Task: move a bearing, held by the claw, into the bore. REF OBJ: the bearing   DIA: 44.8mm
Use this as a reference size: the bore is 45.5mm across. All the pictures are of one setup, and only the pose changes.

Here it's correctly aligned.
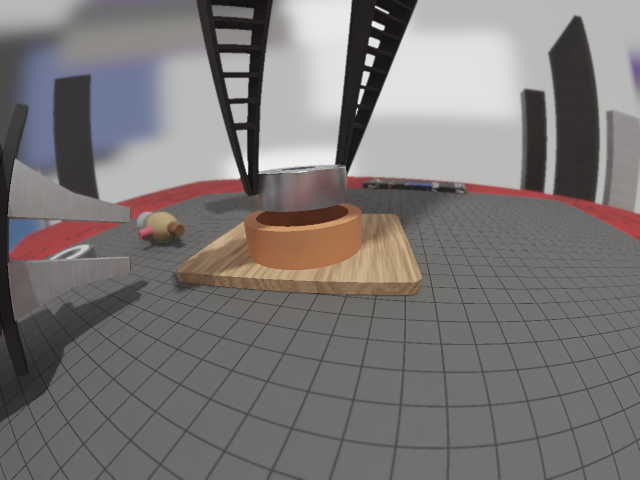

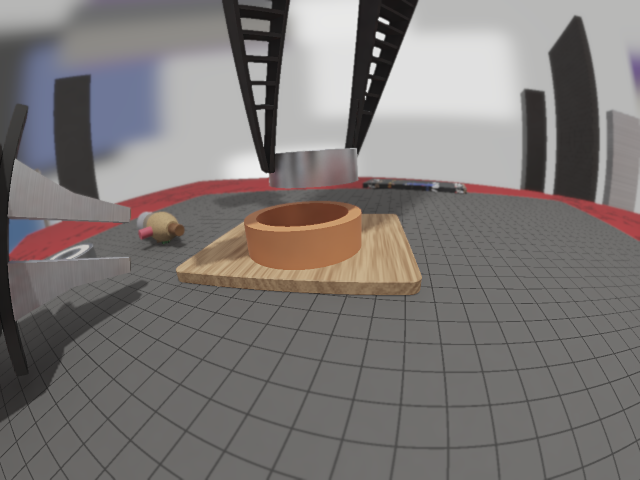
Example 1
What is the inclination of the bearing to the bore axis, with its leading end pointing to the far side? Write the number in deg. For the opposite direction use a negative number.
0
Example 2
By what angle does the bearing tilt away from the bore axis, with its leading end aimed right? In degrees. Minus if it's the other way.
0
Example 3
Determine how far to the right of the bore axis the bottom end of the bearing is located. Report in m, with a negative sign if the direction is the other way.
0.0070

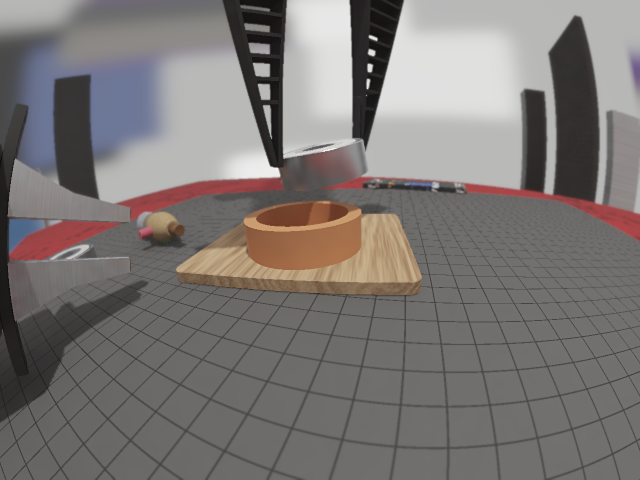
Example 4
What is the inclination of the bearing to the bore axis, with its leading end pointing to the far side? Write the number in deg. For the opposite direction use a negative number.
6
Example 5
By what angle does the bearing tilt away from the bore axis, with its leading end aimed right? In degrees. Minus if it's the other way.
9
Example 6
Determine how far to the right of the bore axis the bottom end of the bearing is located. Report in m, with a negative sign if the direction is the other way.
0.0129

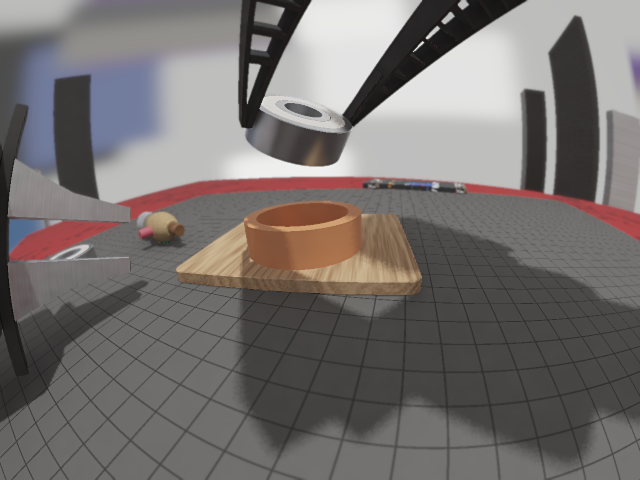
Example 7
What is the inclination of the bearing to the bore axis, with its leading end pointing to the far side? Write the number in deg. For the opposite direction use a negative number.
27
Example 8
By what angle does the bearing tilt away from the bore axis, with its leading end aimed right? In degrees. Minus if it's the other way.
-19
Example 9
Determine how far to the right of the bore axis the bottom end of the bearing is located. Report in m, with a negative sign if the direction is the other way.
-0.0013
